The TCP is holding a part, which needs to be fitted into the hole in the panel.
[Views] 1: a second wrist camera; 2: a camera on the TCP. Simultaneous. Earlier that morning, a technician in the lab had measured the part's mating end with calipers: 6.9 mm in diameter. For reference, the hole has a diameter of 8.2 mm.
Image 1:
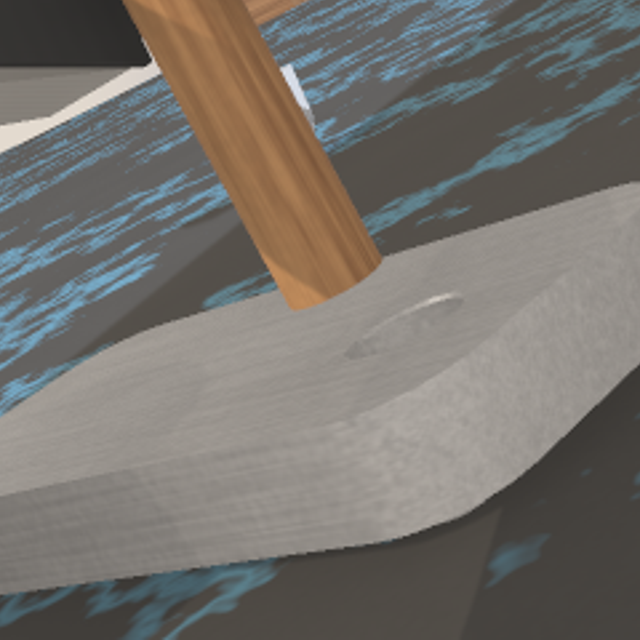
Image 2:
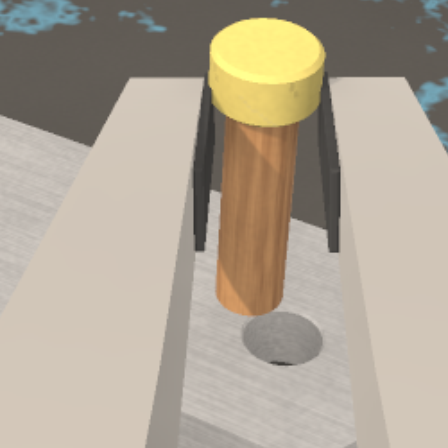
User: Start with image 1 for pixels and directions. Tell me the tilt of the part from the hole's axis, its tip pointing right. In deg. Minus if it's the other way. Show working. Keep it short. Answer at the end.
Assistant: Tip at (335,282)
20 mm back along its center line: (191,16)
If it were straight, that would be at (195,13)
The difference has a component of 4.6 px left
At about 15.26 px/mm, that's 4.6 / 15.26 = 0.3 mm
Its upper end leans asin(0.3 / 20) = 1° that way, so its tip points right
Final answer: 1
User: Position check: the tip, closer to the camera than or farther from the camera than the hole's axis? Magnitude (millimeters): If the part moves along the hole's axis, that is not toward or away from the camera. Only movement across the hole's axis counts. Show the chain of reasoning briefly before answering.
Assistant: Image 1: tip at (335,282), hole at (404,325)
Image 2: tip at (249,292), hole at (283,336)
Let g be the gap along the axis, d the offset away from image 1's camera, and s the offset to the right in image 1
s ≈ -2.7 mm
In image 1 it looks 4.5 mm out along the axis: 0.98 g + 0.21 d = 4.5
In image 2 it looks 4.1 mm out along the axis: 0.74 g + 0.61 d + 0.29 s = 4.1
Solving: g = 3.9 mm, d = 3.3 mm
Final answer: farther, 3.3 mm
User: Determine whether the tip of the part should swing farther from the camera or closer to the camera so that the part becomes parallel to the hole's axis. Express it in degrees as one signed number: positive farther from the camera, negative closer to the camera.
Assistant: -3
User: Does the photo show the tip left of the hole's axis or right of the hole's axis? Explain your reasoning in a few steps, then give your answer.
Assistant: Tip at (335,282), hole at (404,325)
Gap along the axis ≈ 3.9 mm
Pushed straight in, it lands at (363,335)
Its miss has a component of 41.6 px left
Scale that way ≈ 15.37 px/mm
Offset = 41.6 / 15.37 = 2.7 mm
Final answer: left
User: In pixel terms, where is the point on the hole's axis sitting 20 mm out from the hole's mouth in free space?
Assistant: (261,49)
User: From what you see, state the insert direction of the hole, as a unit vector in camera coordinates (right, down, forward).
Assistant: [0.46, 0.89, 0.01]
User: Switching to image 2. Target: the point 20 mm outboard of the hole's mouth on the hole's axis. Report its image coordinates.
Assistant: (296,179)
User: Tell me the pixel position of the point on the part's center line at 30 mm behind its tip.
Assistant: (267,50)
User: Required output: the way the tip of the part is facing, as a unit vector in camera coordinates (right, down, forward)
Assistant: [-0.01, 0.83, 0.56]
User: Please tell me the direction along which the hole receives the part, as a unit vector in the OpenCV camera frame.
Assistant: [-0.01, 0.85, 0.52]
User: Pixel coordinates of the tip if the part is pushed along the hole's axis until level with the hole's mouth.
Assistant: (247,320)
